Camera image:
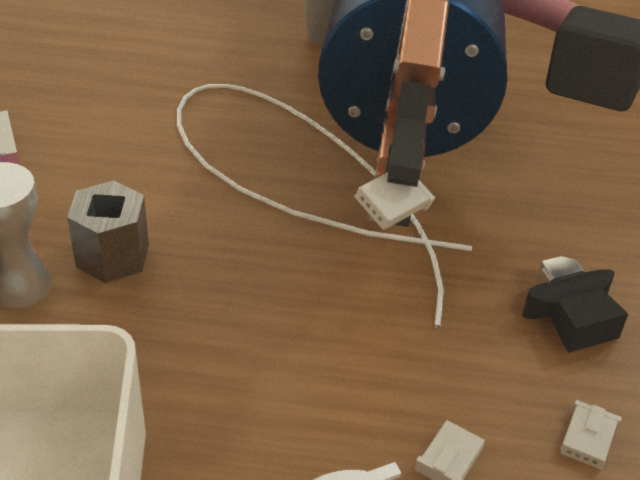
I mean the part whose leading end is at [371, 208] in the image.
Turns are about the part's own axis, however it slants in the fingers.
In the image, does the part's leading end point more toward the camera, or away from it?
toward
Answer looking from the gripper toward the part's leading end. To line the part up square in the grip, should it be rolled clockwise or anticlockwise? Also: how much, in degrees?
18° clockwise
